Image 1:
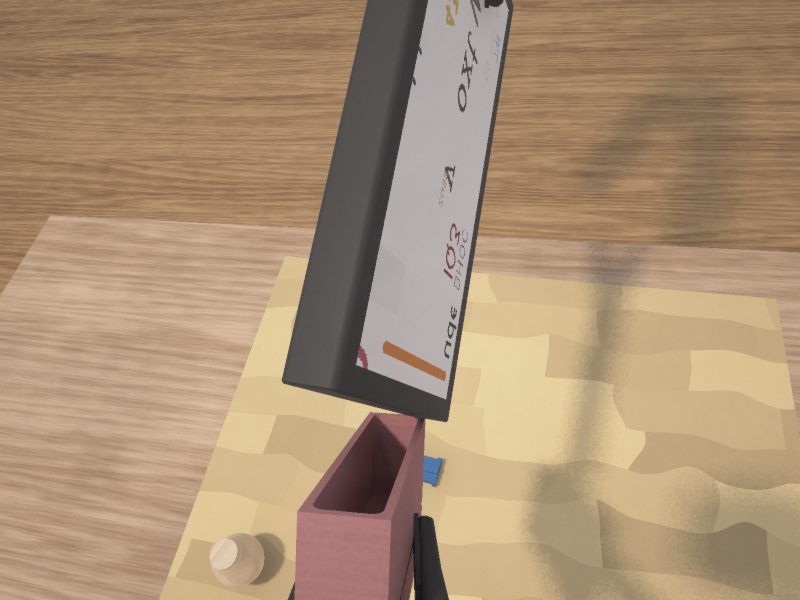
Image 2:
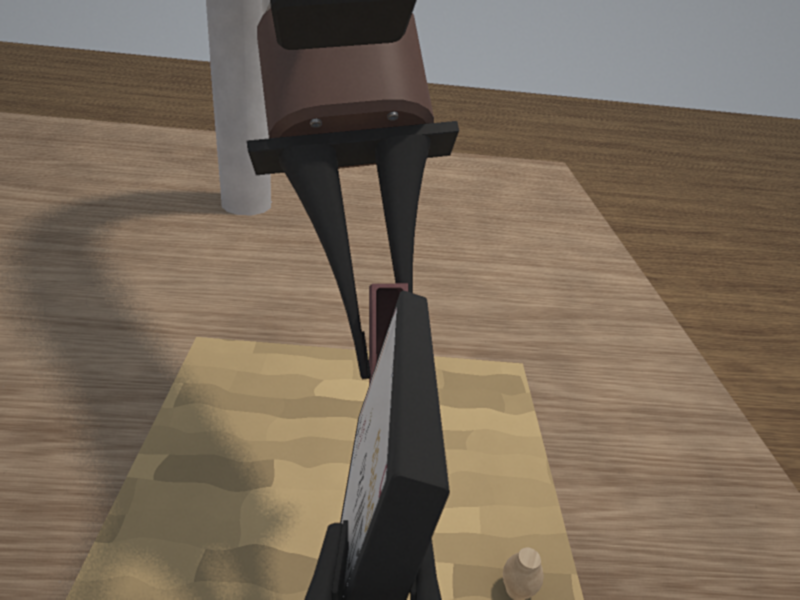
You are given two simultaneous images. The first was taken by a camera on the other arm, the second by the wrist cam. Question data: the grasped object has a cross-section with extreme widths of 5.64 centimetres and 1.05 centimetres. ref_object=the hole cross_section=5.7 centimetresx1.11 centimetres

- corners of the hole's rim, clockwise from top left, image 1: (374, 413), (419, 417), (382, 515), (309, 508)
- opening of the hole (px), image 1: (377, 451)

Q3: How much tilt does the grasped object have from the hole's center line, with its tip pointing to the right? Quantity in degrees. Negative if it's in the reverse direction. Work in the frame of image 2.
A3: +6

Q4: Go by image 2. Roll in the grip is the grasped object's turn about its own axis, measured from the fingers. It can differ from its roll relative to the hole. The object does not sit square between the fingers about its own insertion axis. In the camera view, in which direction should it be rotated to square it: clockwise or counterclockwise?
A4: Counterclockwise
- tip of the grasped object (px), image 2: (391, 361)
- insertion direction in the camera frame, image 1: [-0.04, 1.00, 0.06]
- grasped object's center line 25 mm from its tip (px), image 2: (389, 390)
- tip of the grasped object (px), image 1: (380, 406)
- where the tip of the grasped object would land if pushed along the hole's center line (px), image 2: (389, 359)

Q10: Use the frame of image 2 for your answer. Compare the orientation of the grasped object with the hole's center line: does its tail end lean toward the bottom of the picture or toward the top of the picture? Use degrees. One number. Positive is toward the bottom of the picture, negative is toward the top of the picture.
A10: +17

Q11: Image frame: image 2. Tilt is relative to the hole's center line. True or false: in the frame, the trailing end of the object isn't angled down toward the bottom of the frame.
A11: False
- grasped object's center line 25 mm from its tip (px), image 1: (402, 286)
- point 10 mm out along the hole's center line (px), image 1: (379, 401)

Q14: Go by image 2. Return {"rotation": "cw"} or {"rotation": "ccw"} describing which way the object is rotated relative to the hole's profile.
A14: {"rotation": "cw"}

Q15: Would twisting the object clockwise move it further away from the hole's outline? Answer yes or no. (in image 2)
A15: Yes
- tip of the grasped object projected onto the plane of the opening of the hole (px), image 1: (378, 451)
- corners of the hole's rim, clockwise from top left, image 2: (376, 287), (404, 287), (404, 431), (376, 432)
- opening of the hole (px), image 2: (390, 359)
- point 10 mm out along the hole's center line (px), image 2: (392, 362)
